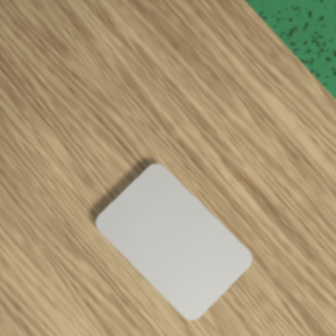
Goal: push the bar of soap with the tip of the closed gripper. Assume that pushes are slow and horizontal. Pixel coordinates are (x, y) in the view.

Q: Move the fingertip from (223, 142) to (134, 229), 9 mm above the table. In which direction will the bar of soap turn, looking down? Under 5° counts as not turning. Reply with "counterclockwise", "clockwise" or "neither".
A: counterclockwise
